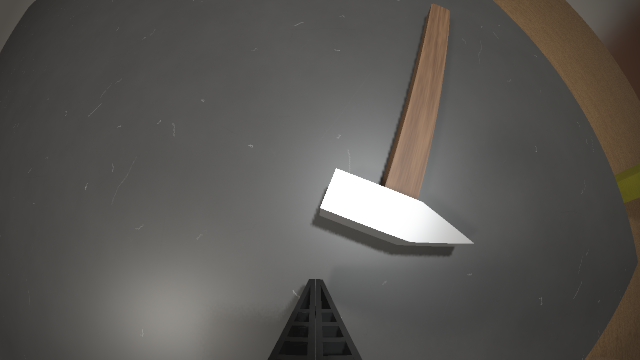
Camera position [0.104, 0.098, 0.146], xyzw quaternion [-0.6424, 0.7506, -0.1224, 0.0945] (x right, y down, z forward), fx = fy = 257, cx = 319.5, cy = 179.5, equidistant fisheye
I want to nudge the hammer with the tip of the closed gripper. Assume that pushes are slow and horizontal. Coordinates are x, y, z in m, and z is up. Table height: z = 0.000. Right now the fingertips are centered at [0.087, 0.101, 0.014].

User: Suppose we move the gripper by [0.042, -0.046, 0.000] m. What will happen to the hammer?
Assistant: It slides along with almost no turn.

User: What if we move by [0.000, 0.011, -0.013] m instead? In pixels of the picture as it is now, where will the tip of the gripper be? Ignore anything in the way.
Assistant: [295, 293]
